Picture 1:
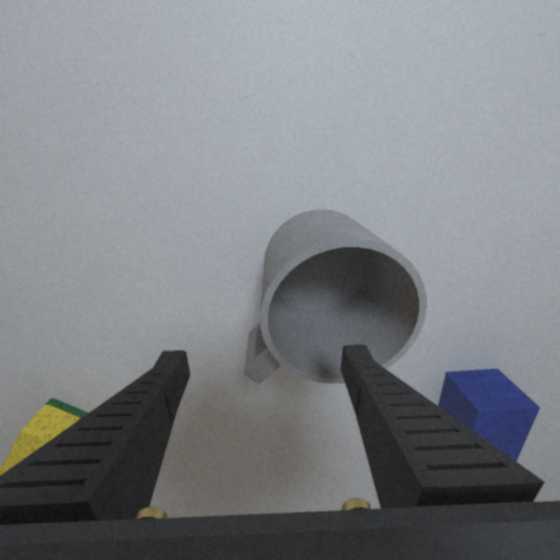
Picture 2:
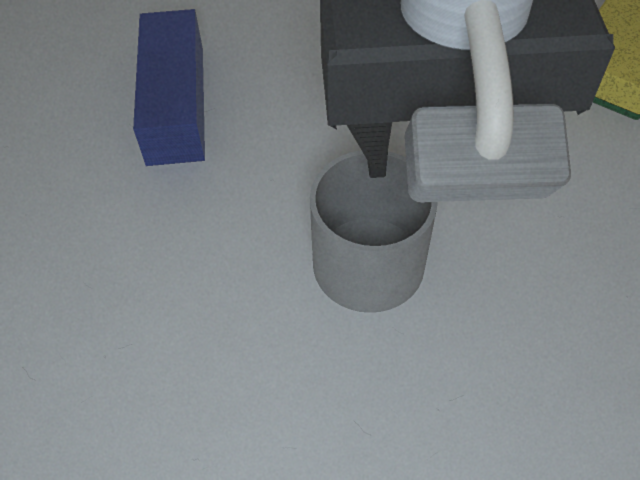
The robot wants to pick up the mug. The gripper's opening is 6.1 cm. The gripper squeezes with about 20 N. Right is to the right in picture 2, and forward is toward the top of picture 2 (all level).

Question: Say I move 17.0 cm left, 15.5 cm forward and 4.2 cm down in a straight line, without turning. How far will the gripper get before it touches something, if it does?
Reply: All the way
